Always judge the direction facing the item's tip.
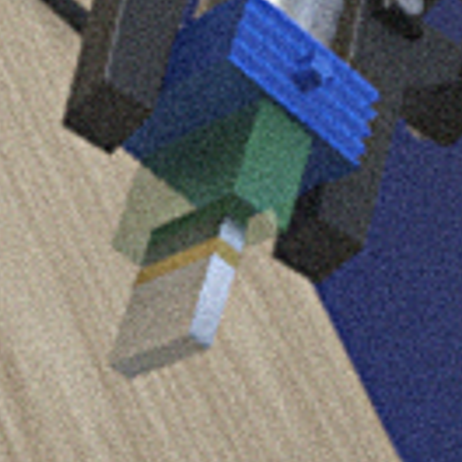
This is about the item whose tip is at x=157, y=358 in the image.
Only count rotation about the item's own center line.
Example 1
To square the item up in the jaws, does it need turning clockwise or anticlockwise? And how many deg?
Anticlockwise, 10 deg
